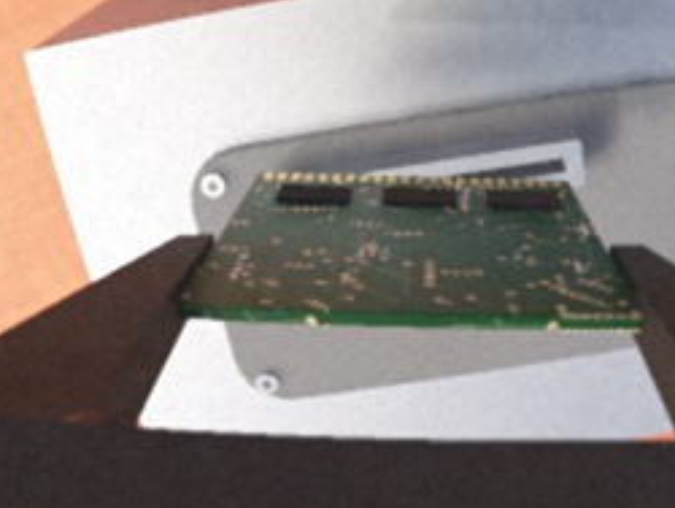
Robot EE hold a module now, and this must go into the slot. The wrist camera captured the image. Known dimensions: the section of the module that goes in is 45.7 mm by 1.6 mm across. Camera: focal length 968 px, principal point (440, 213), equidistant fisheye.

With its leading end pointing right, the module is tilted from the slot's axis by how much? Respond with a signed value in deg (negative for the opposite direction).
1

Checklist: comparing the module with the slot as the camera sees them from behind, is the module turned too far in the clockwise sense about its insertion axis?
Yes

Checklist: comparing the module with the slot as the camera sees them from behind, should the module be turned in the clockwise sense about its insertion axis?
No

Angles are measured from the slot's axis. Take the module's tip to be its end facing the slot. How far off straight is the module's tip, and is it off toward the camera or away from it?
6°, away from the camera

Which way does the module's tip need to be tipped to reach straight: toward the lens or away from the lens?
Toward the lens, by 6°.

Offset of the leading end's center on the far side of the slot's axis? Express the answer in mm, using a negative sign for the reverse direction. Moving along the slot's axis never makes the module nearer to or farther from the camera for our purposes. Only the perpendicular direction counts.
-5.8

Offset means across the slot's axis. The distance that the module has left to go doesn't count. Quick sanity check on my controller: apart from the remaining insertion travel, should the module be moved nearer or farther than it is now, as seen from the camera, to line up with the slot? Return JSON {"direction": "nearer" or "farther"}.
{"direction": "farther"}
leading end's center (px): (413, 181)
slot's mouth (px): (423, 187)
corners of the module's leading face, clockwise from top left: (262, 172), (565, 180), (564, 190), (262, 182)
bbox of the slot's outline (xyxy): [281, 157, 567, 216]
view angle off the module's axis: 15 degrees
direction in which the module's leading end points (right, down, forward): [-0.02, -0.29, 0.96]
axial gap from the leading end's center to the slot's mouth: 11.8 mm
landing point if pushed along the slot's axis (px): (412, 154)
